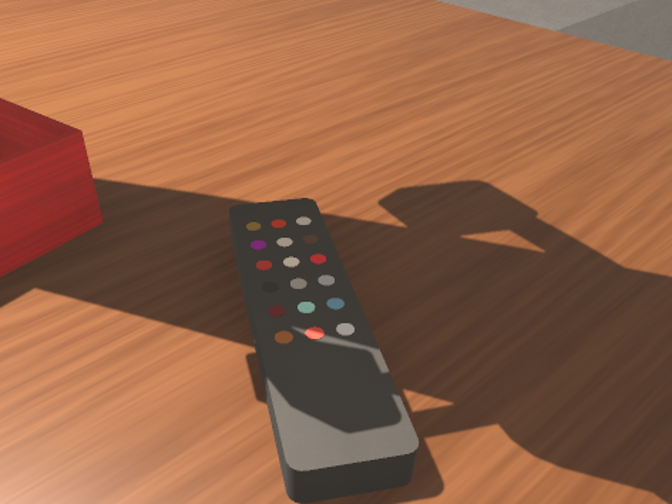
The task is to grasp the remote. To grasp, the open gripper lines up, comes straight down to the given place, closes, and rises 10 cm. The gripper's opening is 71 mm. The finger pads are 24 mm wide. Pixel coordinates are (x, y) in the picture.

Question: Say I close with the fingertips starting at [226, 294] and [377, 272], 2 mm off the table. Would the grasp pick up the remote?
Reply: Yes
